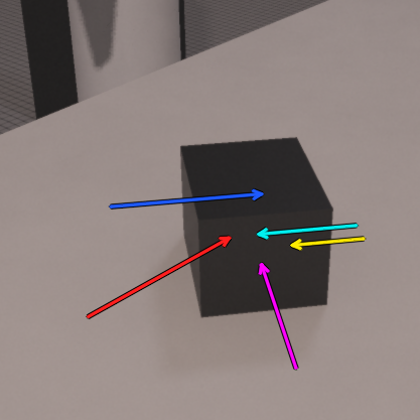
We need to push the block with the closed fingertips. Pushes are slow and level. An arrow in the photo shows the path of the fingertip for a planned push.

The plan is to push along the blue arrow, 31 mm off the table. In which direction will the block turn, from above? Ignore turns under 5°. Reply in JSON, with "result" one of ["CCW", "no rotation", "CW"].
{"result": "CW"}
